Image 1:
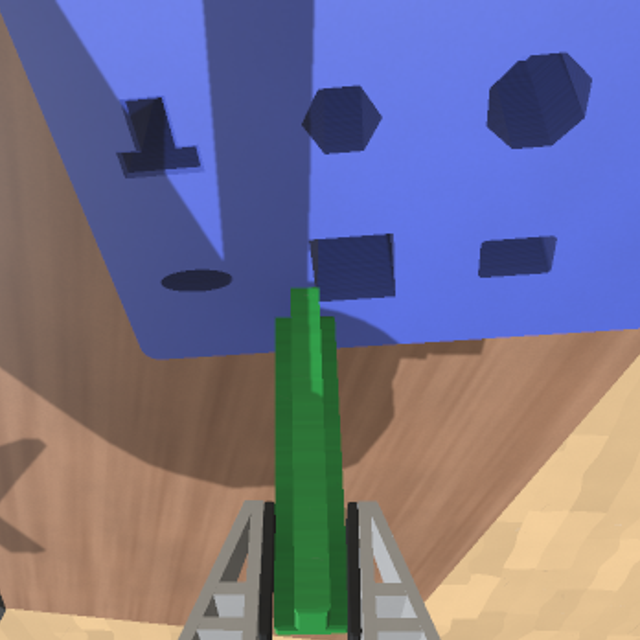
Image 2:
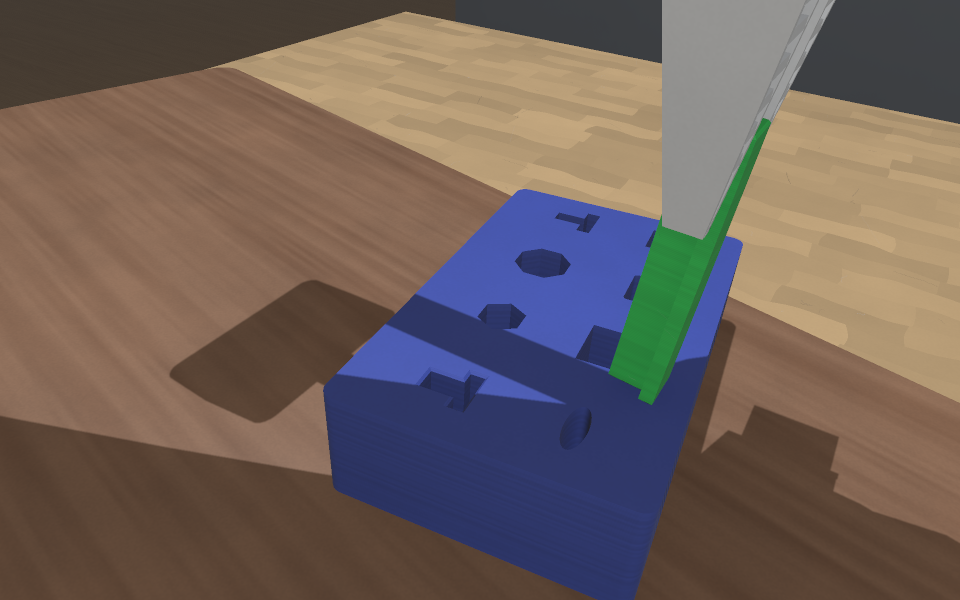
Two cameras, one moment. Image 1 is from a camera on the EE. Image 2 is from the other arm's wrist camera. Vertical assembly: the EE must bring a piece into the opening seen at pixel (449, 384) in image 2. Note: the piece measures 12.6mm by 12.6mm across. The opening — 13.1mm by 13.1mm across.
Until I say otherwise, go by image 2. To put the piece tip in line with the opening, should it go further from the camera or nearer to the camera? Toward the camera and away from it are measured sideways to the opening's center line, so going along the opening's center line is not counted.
nearer
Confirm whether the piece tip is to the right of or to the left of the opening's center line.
right
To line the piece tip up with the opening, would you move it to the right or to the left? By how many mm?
left, 44.0 mm
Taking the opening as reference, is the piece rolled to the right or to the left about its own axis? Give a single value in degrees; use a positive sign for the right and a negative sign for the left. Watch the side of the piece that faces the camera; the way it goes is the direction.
-6
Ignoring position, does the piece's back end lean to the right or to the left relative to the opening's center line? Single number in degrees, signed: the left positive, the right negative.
-6
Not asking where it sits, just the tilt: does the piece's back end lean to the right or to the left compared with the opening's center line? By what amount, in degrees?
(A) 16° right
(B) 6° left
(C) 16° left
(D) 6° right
D
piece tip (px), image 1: (304, 306)
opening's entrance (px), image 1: (153, 138)
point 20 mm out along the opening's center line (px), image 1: (136, 212)
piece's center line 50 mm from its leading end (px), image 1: (310, 528)
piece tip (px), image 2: (635, 380)
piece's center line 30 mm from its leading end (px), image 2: (673, 278)
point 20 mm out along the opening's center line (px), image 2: (451, 316)
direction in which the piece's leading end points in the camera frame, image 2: [-0.15, 0.80, 0.58]
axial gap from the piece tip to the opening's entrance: 0.9 mm
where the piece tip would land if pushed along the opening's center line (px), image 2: (635, 383)
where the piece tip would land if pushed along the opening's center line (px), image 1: (304, 303)
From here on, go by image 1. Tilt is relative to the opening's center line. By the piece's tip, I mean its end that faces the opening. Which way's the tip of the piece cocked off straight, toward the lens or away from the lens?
Toward
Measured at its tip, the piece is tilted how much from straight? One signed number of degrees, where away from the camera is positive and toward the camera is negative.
-5°
